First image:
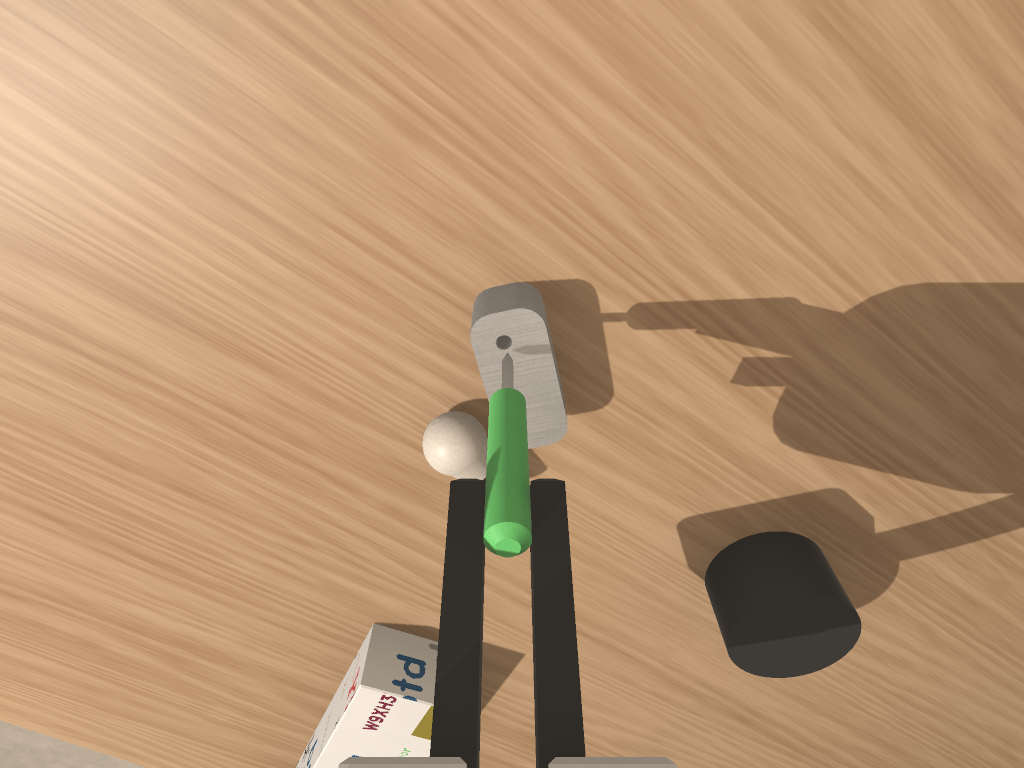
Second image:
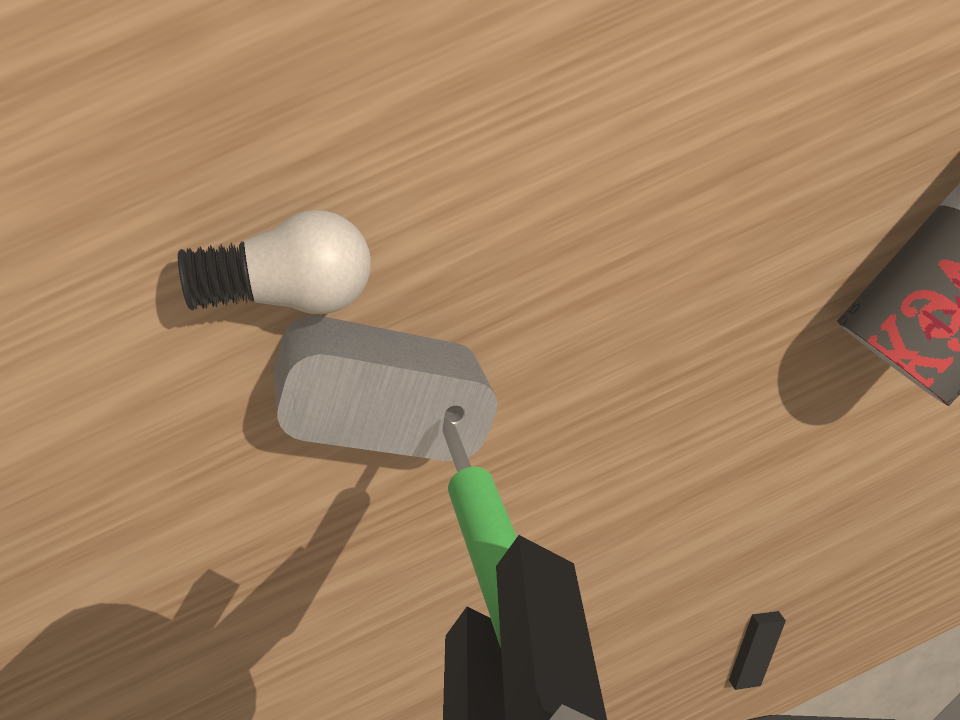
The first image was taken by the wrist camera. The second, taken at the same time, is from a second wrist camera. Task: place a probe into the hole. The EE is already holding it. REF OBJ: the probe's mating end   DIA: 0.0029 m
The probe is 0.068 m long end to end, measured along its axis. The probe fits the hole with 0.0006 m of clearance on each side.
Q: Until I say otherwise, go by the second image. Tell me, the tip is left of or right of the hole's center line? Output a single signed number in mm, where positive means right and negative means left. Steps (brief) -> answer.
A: Tip at (445, 418), hole at (454, 414)
Gap along the axis ≈ 1.7 mm
Pushed straight in, it lands at (443, 414)
Its miss has a component of 10.3 px left
Scale that way ≈ 4.71 px/mm
Offset = 10.3 / 4.71 = 2.2 mm
Final answer: -2.2
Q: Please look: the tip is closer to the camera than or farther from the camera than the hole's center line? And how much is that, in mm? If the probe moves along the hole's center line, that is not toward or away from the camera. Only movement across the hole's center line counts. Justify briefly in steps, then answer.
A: The second image: tip at (445, 418), hole at (454, 414)
The first image: tip at (507, 353), hole at (504, 342)
Let g be the gap along the axis, d the offset away from the second image's camera, and s the offset to the right in the second image
s ≈ -2.2 mm
In the second image it looks 0.0 mm out along the axis: 0.57 g + 0.82 d + 0.01 s = 0.0
In the first image it looks 2.8 mm out along the axis: 0.47 g - 0.68 d - 0.56 s = 2.8
Solving: g = 1.7 mm, d = -1.1 mm
Final answer: Closer, 1.1 mm
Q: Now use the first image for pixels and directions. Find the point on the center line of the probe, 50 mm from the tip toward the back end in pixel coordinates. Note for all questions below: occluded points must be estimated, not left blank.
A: (507, 477)
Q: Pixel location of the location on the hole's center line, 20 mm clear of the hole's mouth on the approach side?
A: (503, 381)
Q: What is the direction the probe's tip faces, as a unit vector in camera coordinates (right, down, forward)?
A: [0.00, -0.53, 0.85]
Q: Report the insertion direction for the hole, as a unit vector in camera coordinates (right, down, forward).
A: [0.00, -0.52, 0.85]
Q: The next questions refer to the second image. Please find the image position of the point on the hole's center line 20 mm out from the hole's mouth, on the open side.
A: (477, 469)
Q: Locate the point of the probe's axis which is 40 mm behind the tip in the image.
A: (492, 542)
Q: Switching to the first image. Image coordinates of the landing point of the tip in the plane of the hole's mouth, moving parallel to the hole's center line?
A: (507, 350)
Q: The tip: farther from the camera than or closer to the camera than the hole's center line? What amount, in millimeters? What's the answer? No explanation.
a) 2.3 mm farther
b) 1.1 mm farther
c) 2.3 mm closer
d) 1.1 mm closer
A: a
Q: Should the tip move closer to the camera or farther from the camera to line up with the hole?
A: Closer
